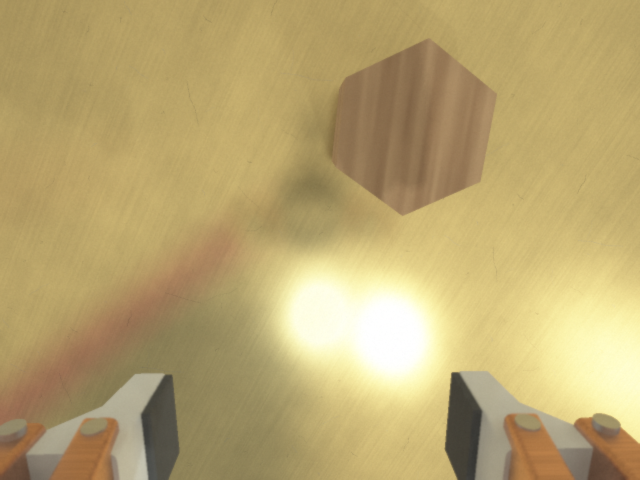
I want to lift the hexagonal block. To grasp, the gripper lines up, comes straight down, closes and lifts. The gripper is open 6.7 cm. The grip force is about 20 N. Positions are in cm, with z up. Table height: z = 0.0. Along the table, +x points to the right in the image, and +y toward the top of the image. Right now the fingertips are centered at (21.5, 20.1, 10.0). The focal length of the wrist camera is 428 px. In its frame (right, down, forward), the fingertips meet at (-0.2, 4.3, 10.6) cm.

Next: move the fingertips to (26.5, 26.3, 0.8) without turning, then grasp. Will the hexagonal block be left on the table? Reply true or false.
true
